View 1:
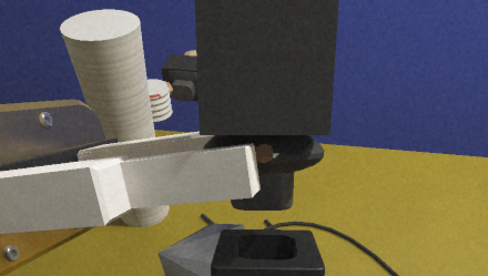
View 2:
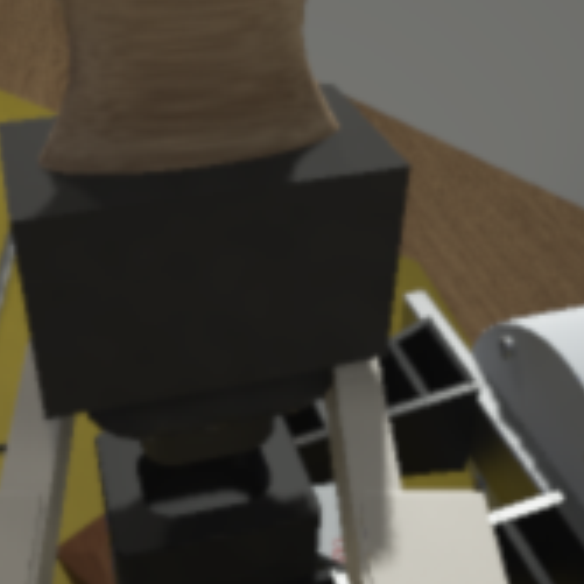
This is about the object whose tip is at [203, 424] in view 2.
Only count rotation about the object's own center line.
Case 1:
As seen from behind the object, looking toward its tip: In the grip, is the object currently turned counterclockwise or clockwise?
counterclockwise

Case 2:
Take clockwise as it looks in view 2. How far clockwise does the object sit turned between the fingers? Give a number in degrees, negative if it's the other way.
-14

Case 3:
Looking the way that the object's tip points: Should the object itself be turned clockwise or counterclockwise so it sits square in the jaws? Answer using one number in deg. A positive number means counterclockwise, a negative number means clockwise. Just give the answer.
-14
